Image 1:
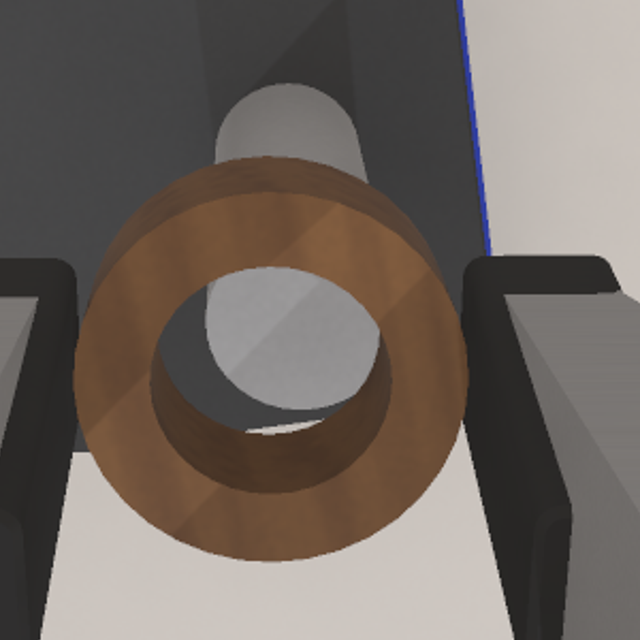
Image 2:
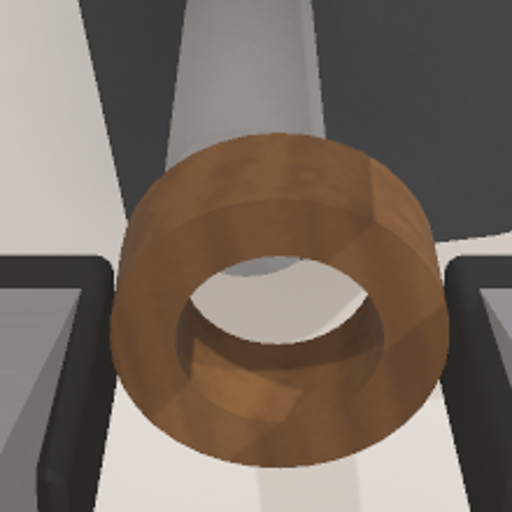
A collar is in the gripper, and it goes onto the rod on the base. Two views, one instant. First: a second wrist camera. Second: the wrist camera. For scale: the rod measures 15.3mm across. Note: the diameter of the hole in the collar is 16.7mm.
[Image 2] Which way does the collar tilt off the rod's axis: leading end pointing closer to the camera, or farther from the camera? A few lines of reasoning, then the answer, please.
If it were straight, the collar would be seen about 32° from end-on
It's seen about 35° from end-on
Its back end leans 35 - 32 = 3° farther from the camera, so its leading end points closer to the camera
So: Closer
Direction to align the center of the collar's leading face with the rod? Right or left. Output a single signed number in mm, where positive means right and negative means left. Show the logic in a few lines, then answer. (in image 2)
Leading end at (278,267), rod at (246,204)
Gap along the axis ≈ 6.9 mm
Pushed straight on, it lands at (276,227)
Its miss has a component of 30.2 px right
Scale that way ≈ 11.04 px/mm
Offset = 30.2 / 11.04 = 2.7 mm
So: -2.7
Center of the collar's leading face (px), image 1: (268,330)
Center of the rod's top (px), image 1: (301,322)
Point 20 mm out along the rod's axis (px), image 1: (312,440)
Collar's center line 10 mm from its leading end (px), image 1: (270,381)
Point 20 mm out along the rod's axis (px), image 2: (245,331)
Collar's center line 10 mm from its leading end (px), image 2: (279,339)
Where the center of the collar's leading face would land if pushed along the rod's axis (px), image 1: (267,295)
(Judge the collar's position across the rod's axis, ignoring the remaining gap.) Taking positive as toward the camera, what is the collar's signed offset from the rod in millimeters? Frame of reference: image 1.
+2.5 mm
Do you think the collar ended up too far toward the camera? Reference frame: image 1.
Yes
